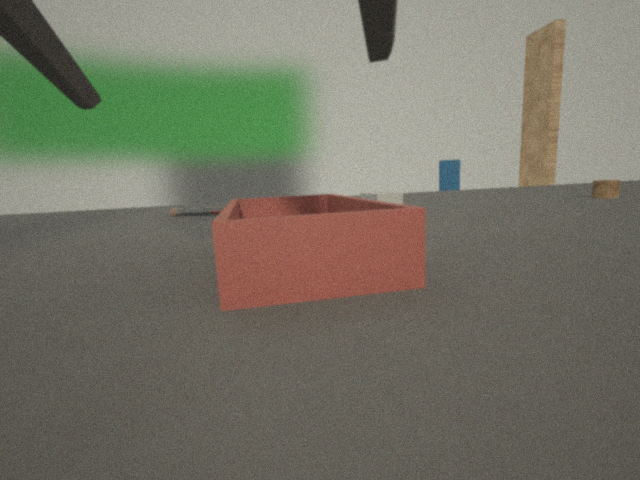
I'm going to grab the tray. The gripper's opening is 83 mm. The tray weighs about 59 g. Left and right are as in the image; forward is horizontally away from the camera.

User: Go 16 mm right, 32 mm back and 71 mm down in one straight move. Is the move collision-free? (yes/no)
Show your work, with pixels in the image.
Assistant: Path of the gripper's tip: [211, 85] to [278, 414]
Height above the table: 63 mm to -8 mm
After 71 mm, a finger hits the table at [107, 347].
Answer: no
